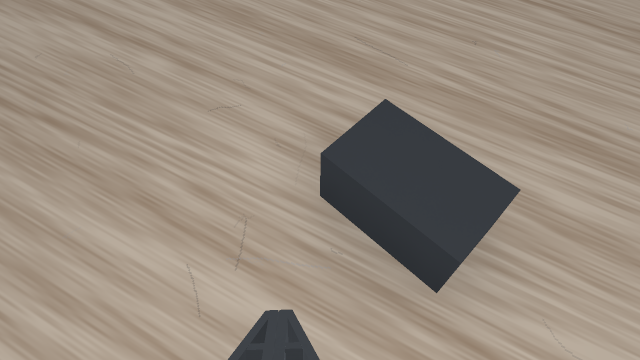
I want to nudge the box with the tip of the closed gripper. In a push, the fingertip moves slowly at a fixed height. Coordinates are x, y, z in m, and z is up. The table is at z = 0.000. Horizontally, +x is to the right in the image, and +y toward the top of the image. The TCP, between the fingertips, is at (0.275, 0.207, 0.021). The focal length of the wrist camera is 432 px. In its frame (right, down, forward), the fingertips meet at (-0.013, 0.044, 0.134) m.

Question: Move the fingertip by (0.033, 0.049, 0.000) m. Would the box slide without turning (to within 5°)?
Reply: No.

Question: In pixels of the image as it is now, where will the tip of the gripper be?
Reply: (373, 187)

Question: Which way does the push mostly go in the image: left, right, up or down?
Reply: up

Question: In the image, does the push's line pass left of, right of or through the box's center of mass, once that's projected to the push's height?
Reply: Left of it
